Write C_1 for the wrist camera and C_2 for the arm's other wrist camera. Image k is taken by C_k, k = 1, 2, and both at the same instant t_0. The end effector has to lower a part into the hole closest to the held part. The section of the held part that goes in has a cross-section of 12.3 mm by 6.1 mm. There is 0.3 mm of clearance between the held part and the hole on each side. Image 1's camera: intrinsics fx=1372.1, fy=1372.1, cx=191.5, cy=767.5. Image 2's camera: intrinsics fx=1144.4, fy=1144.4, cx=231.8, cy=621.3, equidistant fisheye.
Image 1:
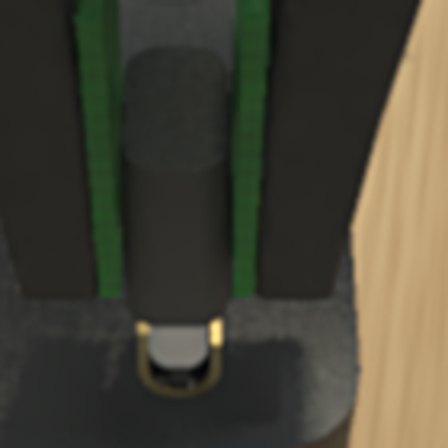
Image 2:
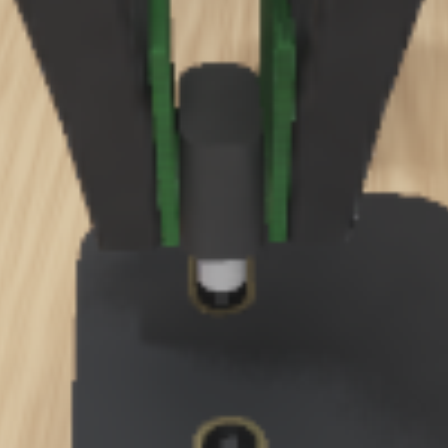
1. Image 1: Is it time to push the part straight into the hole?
Yes. It's lined up and straight, so slide it straight in.

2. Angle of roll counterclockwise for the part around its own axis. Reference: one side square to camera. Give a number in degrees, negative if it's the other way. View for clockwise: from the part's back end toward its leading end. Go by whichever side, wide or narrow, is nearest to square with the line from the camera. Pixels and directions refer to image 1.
-1

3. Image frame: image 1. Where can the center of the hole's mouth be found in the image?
(179, 340)

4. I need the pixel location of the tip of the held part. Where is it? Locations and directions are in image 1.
(178, 321)

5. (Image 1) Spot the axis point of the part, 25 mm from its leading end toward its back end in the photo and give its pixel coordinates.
(175, 127)

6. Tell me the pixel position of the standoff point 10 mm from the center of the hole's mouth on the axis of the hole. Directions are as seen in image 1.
(178, 273)

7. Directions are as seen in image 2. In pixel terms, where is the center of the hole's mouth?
(220, 272)

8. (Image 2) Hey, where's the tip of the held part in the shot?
(221, 256)

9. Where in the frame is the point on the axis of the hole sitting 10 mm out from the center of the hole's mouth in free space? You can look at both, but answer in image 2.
(220, 221)

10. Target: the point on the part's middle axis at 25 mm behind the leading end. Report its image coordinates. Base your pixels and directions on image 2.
(219, 116)

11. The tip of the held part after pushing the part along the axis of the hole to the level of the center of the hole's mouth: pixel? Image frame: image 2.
(221, 271)

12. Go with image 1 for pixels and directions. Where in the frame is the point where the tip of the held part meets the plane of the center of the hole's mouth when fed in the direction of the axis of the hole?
(178, 341)
